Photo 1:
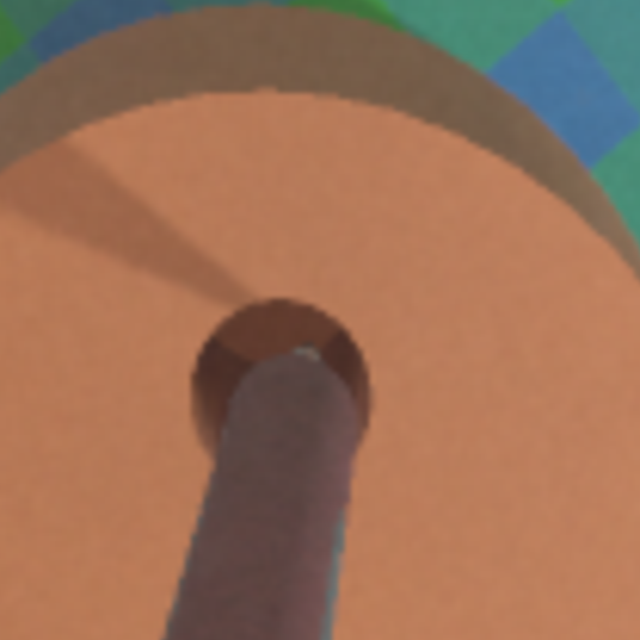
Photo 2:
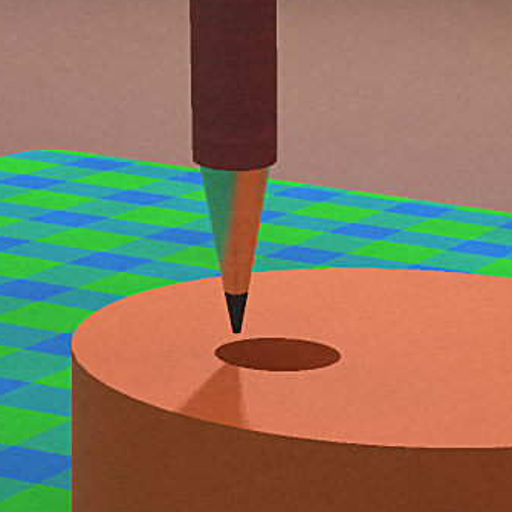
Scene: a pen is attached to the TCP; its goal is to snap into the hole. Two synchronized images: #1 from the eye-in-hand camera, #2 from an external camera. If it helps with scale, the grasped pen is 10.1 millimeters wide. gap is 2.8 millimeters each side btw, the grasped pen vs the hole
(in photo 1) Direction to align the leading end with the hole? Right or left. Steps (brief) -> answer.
Leading end at (308, 349), hole at (280, 397)
Gap along the axis ≈ 2.6 mm
Pushed straight in, it lands at (308, 339)
Its miss has a component of 31.4 px right
Scale that way ≈ 11.66 px/mm
Offset = 31.4 / 11.66 = 2.7 mm
So: left
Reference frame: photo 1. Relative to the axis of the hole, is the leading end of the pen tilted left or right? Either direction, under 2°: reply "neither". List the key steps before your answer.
Leading end at (308, 349)
50 mm back along its center line: (268, 545)
If it were straight, that would be at (331, 603)
The difference has a component of 59.1 px left
At about 14.9 px/mm, that's 59.1 / 14.9 = 4.0 mm
Its back end leans asin(4.0 / 50) = 5° that way, so its leading end points right
So: right
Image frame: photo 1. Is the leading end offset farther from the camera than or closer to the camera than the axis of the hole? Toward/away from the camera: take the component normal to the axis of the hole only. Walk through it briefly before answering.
Photo 1: leading end at (308, 349), hole at (280, 397)
Photo 2: leading end at (236, 332), hole at (278, 354)
Let g be the gap along the axis, d the offset away from photo 1's camera, and s the offset to the right in photo 1
s ≈ 2.7 mm
In photo 1 it looks -3.4 mm out along the axis: 0.31 g + 0.95 d - 0.02 s = -3.4
In photo 2 it looks 2.6 mm out along the axis: 0.96 g + 0.13 d + 0.24 s = 2.6
Solving: g = 2.6 mm, d = -4.4 mm
So: closer
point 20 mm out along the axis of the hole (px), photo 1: (285, 488)
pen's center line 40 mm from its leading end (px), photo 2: (233, 14)
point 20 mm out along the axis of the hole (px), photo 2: (282, 196)
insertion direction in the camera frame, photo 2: [-0.07, 0.96, 0.28]
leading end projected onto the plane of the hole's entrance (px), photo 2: (236, 352)
